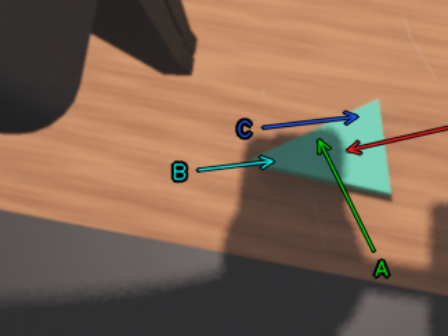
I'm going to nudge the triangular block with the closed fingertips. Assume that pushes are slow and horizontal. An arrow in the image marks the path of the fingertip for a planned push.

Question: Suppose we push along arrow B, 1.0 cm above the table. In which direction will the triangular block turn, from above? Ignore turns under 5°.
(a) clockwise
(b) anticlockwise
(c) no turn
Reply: c
